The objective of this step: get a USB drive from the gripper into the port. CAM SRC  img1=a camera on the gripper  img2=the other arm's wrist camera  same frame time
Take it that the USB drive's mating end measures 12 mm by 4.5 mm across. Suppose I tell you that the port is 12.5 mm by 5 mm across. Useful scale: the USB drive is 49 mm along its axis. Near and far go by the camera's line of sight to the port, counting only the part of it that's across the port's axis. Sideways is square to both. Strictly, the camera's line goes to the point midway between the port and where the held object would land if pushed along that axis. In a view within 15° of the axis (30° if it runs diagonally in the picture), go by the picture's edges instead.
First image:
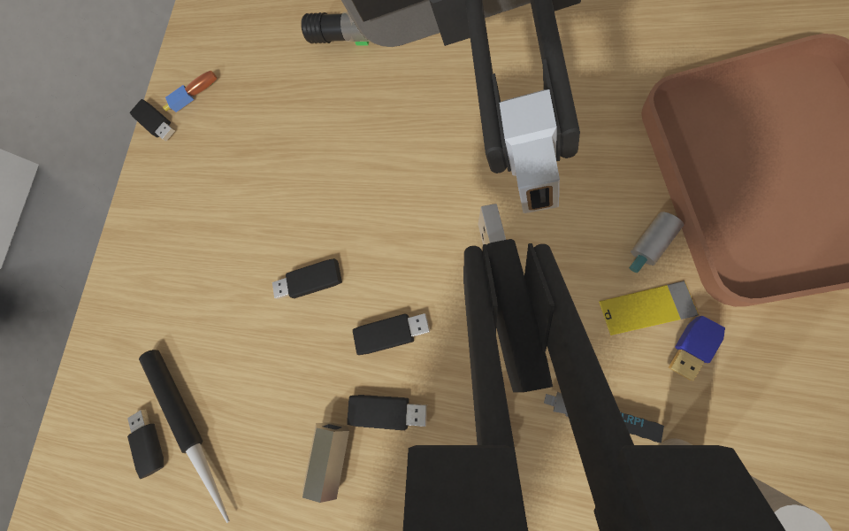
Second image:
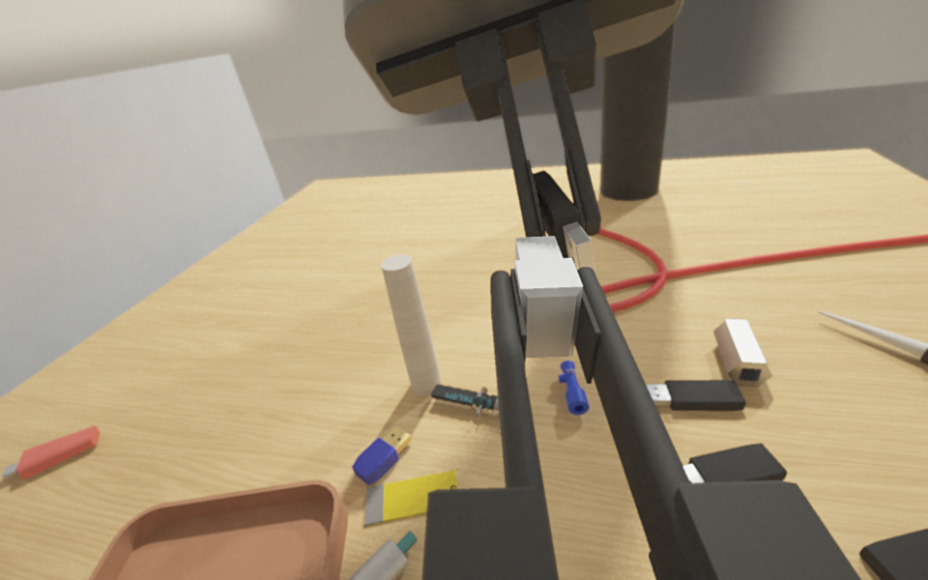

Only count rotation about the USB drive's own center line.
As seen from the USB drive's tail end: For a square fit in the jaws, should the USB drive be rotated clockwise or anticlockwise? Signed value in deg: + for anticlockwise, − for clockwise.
0
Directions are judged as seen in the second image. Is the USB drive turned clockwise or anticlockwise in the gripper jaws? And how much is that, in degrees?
0°
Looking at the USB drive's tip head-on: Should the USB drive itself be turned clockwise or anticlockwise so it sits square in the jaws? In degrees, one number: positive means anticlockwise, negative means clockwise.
0
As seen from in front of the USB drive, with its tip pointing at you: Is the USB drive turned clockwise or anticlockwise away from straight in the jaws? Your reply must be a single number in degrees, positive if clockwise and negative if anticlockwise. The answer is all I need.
0
